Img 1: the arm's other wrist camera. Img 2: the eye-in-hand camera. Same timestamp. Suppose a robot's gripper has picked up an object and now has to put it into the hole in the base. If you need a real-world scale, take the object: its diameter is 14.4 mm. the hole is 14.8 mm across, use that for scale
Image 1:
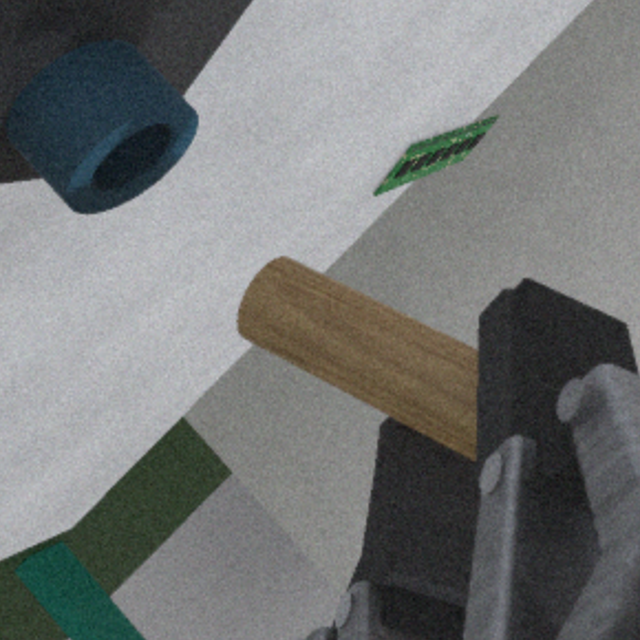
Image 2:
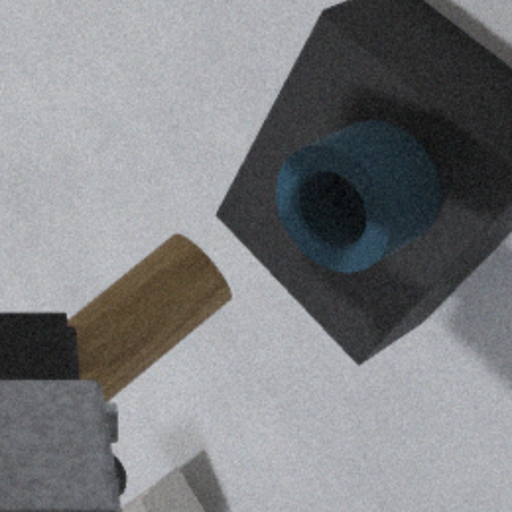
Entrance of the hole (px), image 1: [135, 160]
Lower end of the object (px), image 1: [267, 298]
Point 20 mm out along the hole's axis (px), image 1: [217, 248]
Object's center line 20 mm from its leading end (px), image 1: [373, 352]
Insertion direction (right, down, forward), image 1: [-0.70, -0.71, 0.13]
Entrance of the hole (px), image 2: [329, 210]
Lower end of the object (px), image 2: [201, 267]
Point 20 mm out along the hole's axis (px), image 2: [252, 250]
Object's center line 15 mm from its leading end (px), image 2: [132, 323]
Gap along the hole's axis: 31 mm
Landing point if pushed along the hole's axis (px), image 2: [324, 202]
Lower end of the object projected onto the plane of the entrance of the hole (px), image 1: [140, 160]
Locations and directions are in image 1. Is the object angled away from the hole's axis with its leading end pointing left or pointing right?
Left
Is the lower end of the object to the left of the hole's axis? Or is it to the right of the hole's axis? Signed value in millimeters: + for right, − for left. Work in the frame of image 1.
1
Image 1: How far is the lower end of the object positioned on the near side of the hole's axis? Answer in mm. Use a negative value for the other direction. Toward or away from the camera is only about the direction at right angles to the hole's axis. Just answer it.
-2
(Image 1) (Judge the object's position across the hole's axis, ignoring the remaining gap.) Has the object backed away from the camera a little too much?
Yes
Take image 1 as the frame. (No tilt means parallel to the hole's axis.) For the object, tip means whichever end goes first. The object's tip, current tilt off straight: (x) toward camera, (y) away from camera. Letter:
y
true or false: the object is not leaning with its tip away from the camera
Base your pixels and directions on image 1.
false
